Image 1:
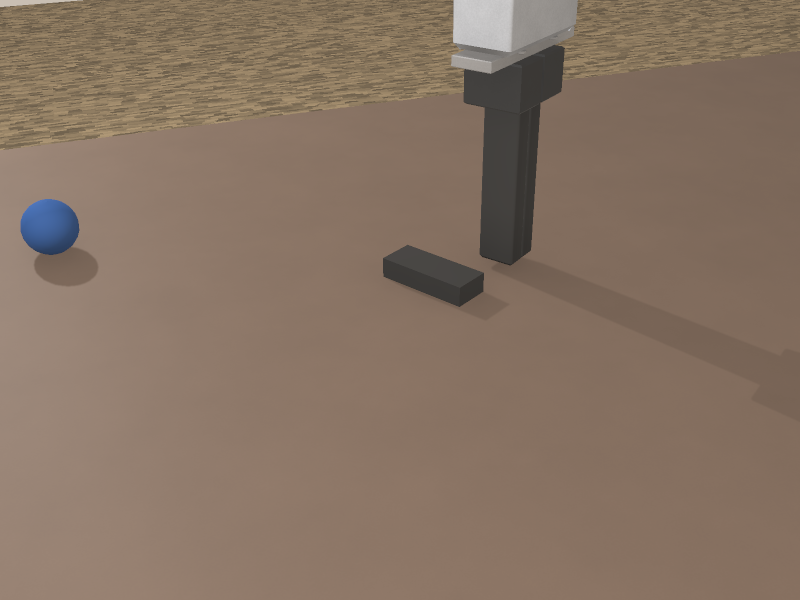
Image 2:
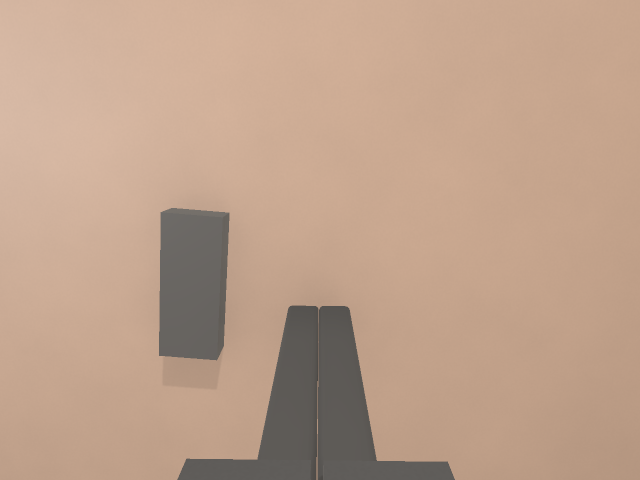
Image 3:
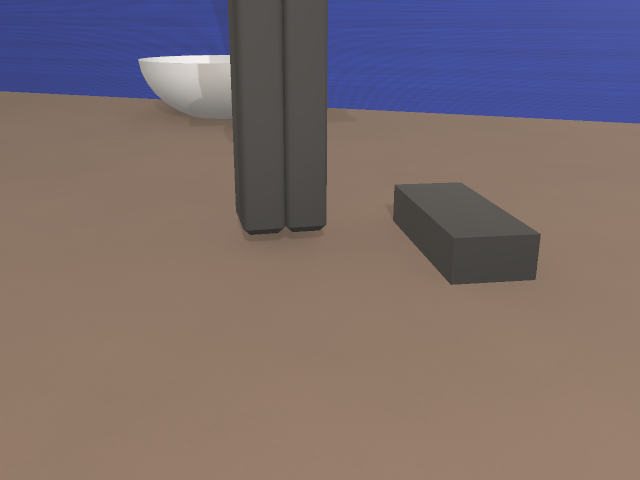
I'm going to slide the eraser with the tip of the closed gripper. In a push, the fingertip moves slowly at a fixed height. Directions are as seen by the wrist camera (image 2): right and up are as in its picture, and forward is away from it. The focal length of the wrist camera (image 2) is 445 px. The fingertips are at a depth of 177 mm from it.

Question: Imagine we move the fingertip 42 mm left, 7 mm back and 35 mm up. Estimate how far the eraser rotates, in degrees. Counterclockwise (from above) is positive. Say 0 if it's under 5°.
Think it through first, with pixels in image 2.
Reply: The push goes from (318, 331) to (209, 242).
In image 2, it goes mostly left.
The center of mass is at (194, 283).
The push's line passes above the center of mass.
Pushing left, above the center of mass, turns it counterclockwise.
Answer: 12
